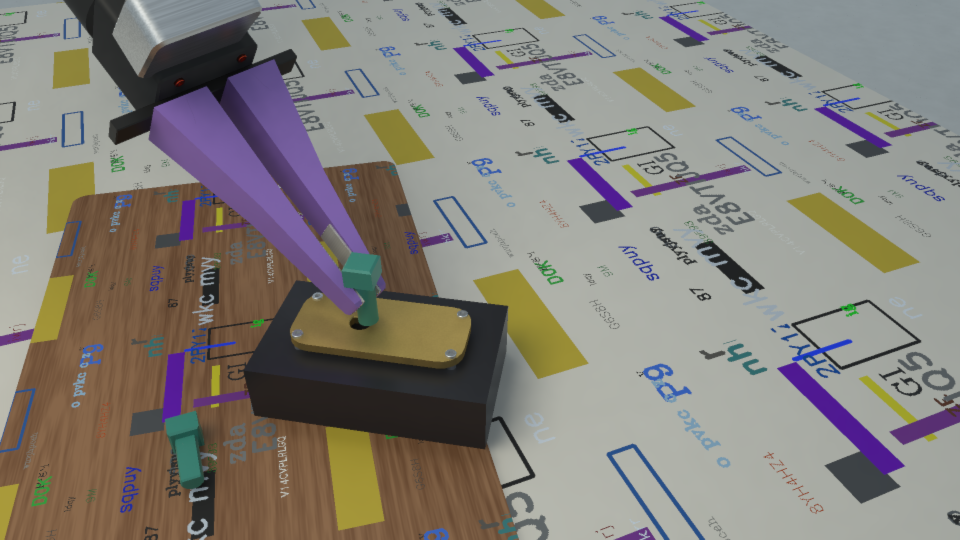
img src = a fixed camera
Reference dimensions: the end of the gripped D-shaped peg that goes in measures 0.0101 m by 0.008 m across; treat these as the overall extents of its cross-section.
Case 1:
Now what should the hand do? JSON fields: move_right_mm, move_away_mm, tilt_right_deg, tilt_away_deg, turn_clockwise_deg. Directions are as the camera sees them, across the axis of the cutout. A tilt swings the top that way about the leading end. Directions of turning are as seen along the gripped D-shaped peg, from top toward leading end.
{"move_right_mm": -4.1, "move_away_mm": 1.9, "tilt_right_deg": 1, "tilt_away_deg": 2, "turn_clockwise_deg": -1}
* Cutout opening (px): (360, 321)
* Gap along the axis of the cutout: 2.2 mm
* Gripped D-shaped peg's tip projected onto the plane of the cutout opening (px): (369, 323)
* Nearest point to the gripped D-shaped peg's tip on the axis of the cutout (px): (360, 318)
